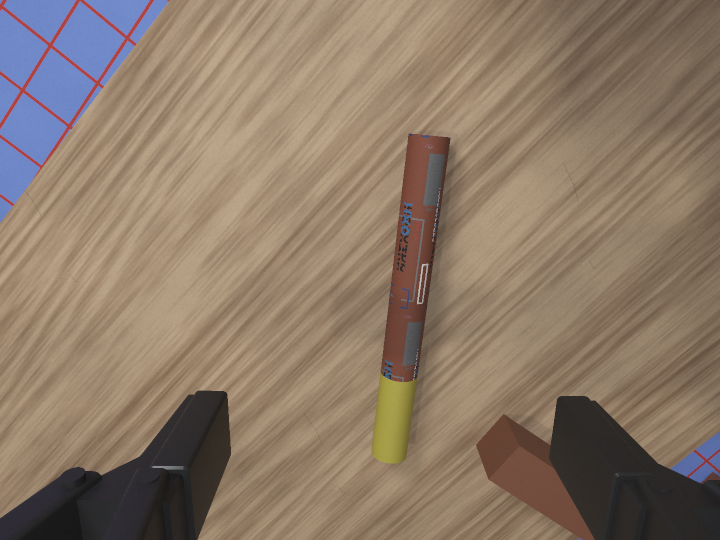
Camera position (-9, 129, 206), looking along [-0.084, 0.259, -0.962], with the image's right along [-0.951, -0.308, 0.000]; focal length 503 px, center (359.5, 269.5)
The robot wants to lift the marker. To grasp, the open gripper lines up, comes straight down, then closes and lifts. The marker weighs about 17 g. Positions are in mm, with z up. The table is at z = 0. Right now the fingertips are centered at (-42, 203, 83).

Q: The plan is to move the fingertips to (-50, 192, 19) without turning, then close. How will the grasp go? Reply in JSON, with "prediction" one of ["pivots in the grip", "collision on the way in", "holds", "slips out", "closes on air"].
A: {"prediction": "closes on air"}

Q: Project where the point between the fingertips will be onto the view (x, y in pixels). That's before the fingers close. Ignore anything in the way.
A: (409, 317)

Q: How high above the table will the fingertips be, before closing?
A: 19 mm

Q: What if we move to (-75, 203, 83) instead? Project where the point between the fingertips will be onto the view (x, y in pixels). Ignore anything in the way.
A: (501, 457)

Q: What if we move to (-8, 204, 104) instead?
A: (259, 442)

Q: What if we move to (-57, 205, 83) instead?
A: (441, 447)

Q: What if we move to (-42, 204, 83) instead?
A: (389, 430)

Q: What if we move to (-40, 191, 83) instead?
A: (400, 390)

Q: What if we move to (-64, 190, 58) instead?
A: (465, 369)
